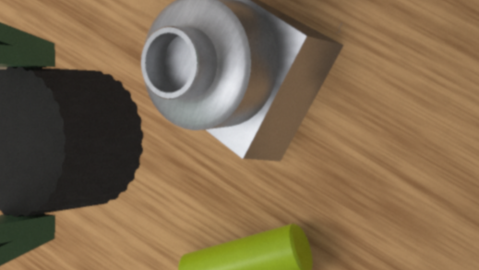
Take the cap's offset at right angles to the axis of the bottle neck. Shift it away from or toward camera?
Away
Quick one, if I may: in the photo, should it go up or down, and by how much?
Up, 18.5 mm
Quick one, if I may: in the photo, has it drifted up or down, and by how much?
Down, 18.5 mm
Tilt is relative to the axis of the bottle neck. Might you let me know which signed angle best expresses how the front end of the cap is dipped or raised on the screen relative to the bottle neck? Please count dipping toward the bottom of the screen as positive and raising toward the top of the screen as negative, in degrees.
+2°
